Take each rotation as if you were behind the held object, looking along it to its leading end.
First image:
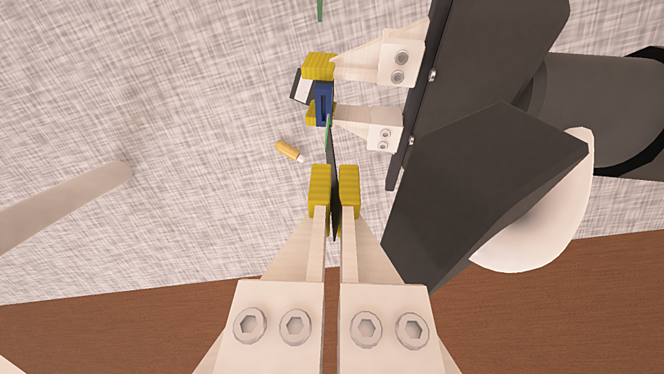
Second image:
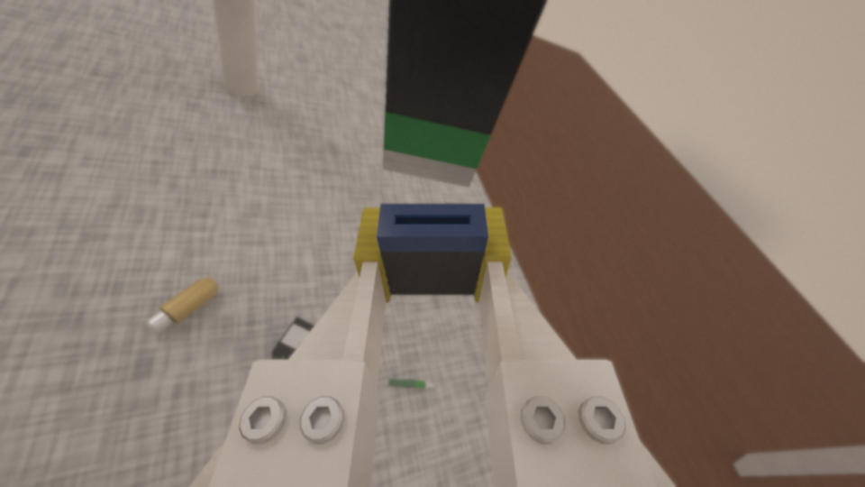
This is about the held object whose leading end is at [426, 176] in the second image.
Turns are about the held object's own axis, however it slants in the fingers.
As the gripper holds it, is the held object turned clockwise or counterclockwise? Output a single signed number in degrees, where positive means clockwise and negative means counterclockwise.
+6
